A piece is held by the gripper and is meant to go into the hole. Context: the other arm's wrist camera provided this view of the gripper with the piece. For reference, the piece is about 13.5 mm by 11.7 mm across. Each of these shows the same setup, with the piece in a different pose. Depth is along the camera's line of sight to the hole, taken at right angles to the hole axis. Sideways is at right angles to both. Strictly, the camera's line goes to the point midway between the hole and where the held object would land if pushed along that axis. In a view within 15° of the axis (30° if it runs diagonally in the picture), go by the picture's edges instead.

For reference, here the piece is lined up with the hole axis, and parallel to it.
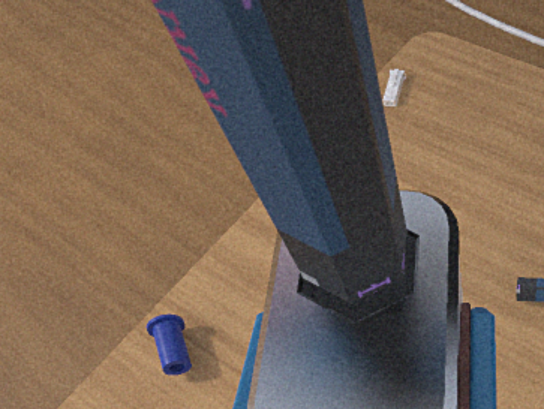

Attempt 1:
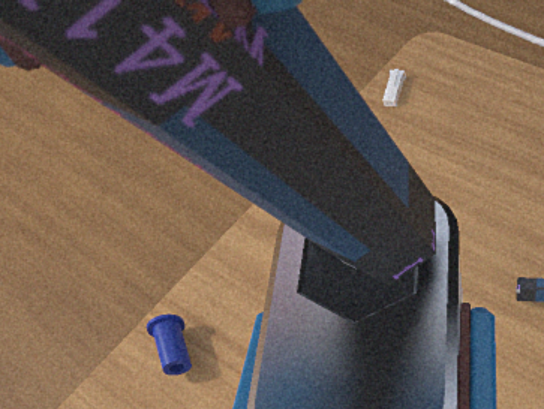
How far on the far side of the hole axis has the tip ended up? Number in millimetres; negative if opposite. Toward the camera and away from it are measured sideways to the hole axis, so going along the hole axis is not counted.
1.8
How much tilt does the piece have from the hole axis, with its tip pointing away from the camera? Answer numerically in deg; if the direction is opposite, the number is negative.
11
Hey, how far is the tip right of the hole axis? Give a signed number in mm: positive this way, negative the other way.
4.5
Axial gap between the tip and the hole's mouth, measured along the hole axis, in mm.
2.3 mm

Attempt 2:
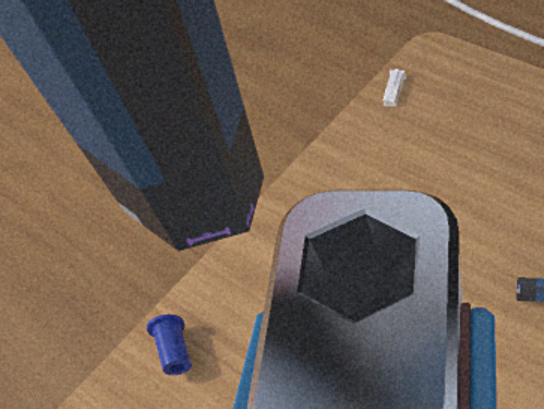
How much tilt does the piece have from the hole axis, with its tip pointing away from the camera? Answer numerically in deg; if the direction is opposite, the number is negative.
7
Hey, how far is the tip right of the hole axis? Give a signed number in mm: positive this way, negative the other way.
-12.1
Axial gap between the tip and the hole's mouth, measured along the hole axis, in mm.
13.1 mm

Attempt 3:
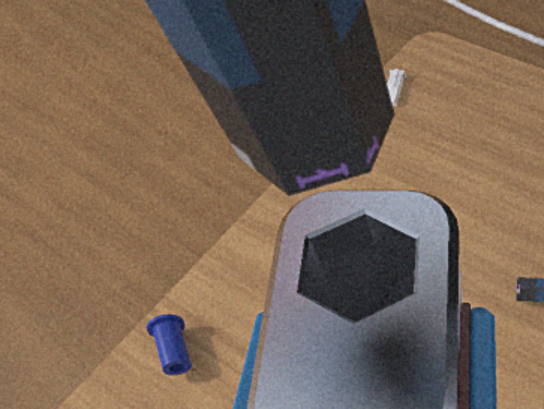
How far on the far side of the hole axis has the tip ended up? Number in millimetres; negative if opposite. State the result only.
-1.8
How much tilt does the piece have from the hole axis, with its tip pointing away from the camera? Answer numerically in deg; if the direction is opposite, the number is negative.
-5
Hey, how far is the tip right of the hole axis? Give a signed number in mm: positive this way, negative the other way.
0.3
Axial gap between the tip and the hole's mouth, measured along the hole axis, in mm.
22.3 mm
